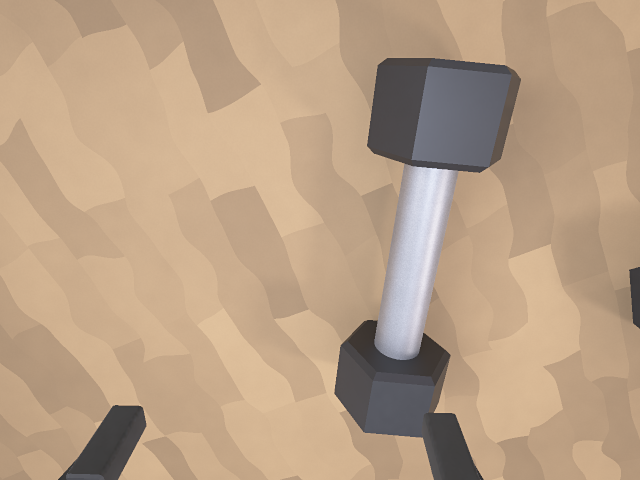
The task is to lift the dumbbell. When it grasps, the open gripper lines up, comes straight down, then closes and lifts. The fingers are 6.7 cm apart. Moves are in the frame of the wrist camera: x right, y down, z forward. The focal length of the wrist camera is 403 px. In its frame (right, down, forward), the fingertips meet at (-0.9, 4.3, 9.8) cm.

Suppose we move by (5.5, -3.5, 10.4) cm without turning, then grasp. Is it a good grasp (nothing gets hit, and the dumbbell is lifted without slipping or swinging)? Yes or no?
Yes

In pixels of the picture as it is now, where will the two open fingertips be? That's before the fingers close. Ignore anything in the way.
(345, 256) and (479, 258)

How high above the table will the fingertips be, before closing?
2.2 cm
